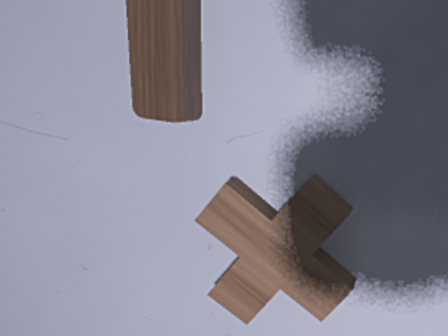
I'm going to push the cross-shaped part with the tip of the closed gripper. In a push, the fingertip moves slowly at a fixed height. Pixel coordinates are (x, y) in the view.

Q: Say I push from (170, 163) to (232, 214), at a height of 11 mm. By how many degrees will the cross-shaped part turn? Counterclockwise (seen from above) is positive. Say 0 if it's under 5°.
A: 0

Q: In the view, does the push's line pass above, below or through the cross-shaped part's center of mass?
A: Through it
